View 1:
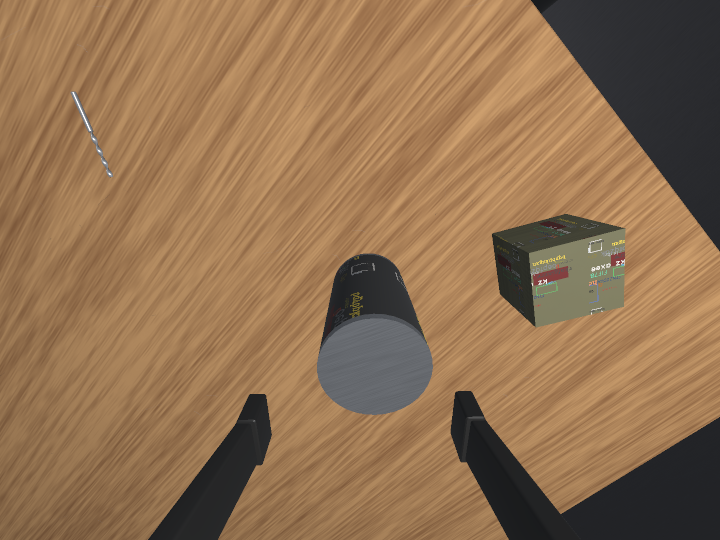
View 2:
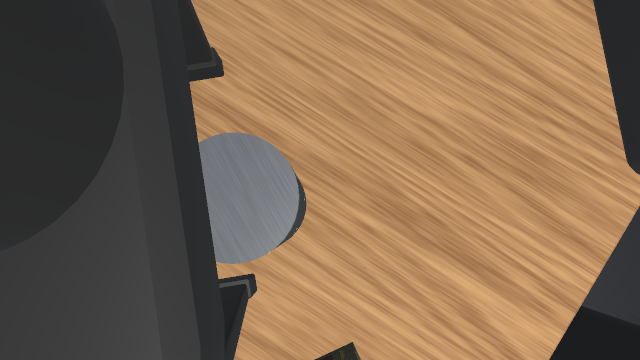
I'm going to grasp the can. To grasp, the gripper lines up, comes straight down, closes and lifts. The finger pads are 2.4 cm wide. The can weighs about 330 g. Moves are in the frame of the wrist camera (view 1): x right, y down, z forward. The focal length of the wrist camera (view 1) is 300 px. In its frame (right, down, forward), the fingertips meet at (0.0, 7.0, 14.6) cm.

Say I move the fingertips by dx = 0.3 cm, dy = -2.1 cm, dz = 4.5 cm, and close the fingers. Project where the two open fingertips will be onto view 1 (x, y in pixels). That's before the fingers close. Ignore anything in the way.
(295, 348) and (435, 346)

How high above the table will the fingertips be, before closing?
10.1 cm

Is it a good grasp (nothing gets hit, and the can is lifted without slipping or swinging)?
Yes
